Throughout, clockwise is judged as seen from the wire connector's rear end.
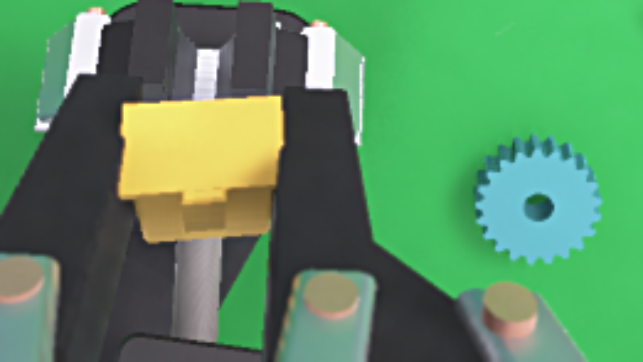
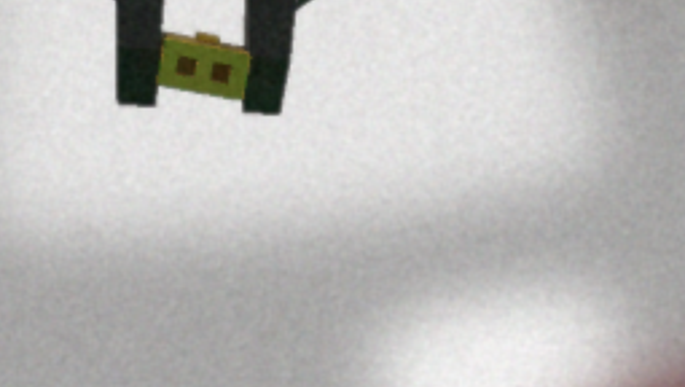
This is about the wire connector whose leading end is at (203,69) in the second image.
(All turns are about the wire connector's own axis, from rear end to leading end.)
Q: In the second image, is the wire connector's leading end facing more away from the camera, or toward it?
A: toward
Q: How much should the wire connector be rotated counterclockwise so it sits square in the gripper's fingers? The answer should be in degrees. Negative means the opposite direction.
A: -7
